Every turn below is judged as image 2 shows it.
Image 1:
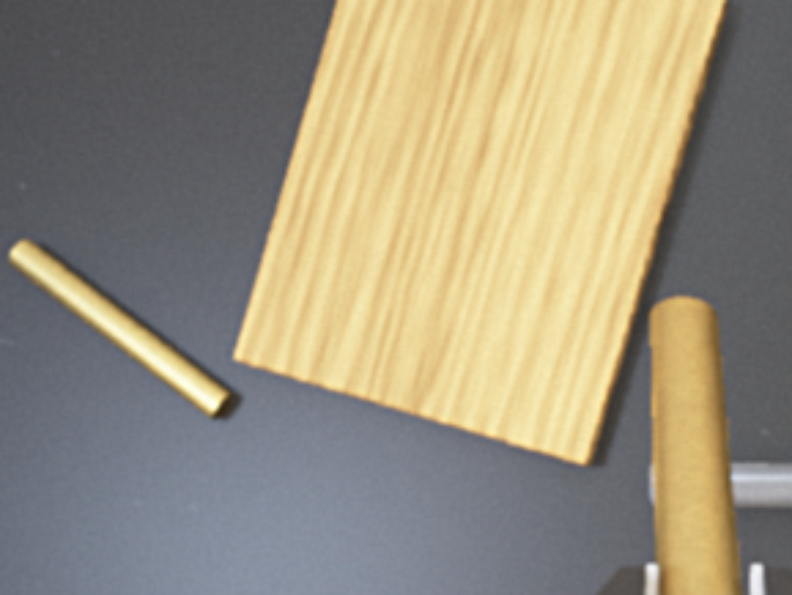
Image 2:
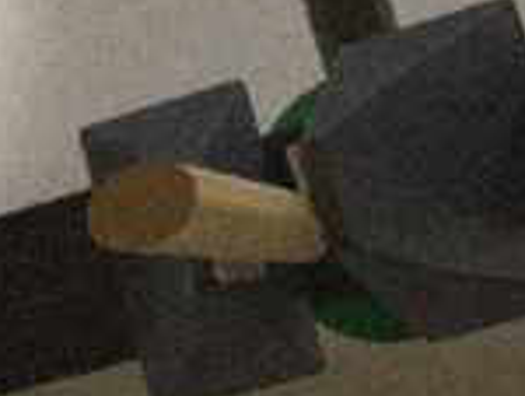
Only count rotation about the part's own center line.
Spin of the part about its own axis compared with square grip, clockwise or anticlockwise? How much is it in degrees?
Anticlockwise, 9 degrees
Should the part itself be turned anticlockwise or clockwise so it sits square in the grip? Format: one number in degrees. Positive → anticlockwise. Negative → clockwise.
-9
